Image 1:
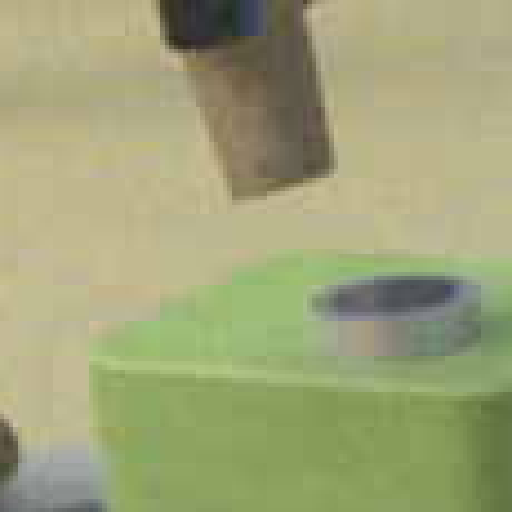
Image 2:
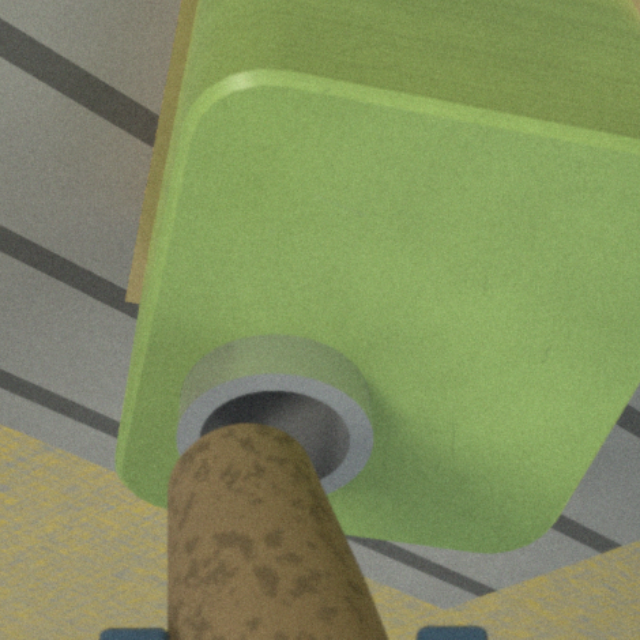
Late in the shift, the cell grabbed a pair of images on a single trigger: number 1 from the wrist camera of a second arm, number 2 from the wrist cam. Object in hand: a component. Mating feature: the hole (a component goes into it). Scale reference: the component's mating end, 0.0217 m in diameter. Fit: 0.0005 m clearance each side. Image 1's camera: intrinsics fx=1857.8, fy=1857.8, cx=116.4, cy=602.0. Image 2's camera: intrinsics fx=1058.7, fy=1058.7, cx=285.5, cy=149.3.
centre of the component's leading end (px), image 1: (284, 186)
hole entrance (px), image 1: (394, 296)
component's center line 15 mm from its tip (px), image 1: (260, 100)
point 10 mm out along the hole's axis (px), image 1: (390, 239)
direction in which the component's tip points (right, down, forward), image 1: [0.28, 0.95, 0.13]
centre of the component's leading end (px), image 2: (241, 486)
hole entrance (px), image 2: (274, 442)
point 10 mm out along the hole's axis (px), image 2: (274, 498)
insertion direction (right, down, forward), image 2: [0.00, -0.57, 0.82]
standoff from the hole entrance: 20.6 mm
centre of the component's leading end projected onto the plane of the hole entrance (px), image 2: (246, 363)
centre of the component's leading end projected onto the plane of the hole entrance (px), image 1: (295, 303)
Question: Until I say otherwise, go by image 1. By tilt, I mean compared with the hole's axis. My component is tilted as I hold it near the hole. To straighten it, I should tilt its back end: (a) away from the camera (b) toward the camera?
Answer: b
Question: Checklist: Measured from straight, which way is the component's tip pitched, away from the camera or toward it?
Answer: The tip is pitched 15° toward the camera.
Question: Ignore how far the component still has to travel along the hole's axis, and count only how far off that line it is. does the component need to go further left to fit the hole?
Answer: no
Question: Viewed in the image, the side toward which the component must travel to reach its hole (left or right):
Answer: Right
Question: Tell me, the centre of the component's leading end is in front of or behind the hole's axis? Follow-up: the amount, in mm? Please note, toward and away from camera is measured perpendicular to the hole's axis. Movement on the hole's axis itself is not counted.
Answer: behind, 1.5 mm
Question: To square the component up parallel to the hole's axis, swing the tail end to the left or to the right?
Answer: right
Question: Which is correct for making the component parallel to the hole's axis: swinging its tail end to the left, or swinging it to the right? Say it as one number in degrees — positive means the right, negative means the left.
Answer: 11
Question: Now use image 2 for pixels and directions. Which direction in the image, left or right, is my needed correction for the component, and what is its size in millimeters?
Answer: Right, 4.4 mm
